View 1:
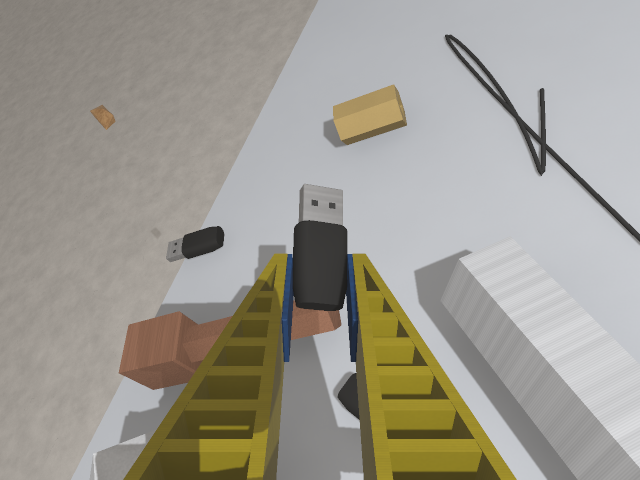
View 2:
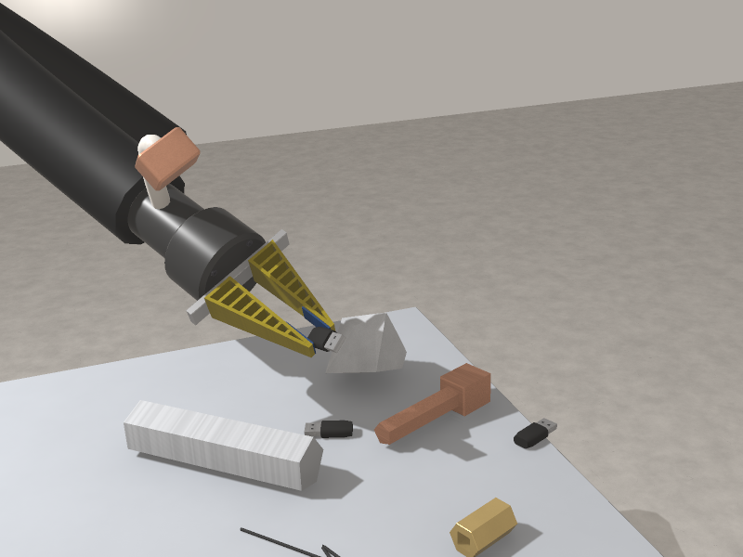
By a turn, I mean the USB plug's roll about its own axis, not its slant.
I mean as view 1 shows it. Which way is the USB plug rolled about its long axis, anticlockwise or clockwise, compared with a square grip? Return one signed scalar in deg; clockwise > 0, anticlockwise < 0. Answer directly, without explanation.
+19
